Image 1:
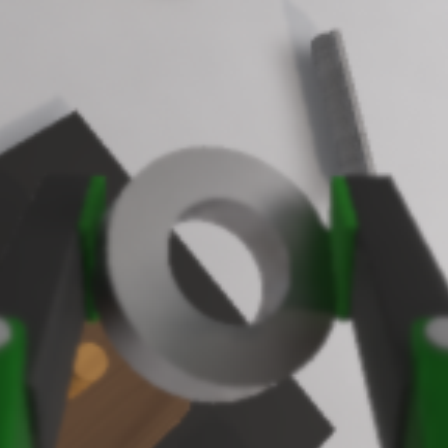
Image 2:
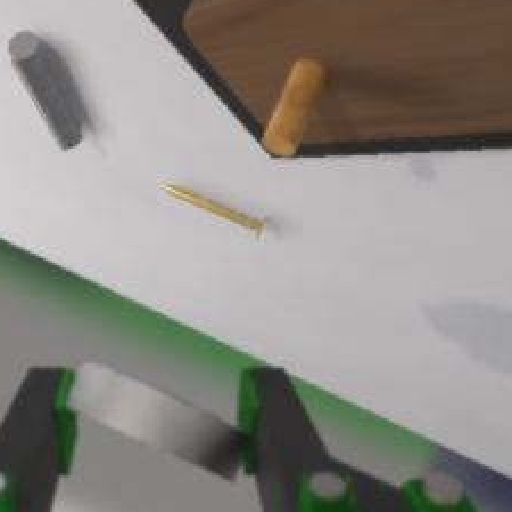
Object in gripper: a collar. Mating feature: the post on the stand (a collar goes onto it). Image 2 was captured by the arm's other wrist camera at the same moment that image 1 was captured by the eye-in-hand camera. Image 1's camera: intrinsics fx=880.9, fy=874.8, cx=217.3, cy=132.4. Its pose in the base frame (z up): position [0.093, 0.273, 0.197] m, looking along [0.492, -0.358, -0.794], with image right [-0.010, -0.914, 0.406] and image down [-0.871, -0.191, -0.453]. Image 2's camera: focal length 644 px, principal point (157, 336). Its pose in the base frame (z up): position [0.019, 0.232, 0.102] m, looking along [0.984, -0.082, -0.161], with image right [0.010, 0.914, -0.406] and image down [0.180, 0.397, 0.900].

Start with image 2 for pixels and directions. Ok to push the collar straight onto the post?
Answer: Yes. It's lined up and straight, so push it straight on.
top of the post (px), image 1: (89, 361)
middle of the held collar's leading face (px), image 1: (204, 280)
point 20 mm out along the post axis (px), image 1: (124, 332)
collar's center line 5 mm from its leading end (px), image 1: (219, 268)
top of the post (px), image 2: (278, 145)
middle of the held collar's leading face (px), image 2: (167, 401)
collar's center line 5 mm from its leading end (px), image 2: (155, 427)
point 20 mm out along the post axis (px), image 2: (238, 236)
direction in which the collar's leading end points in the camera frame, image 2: [0.41, -0.90, 0.16]
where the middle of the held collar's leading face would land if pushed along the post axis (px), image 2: (281, 140)
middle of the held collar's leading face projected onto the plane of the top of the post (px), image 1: (88, 373)
